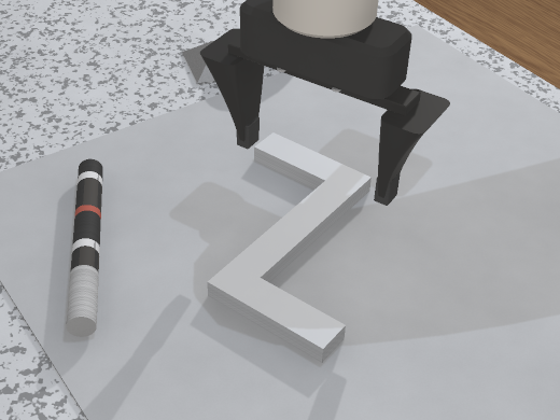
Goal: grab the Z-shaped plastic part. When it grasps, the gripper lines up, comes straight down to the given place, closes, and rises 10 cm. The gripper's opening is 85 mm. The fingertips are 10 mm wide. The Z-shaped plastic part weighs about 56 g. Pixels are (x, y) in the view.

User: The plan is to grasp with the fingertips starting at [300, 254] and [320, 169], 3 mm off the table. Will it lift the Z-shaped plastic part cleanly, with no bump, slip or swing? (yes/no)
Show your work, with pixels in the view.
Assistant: Way in: a finger hits the Z-shaped plastic part at [313, 151].
Answer: no
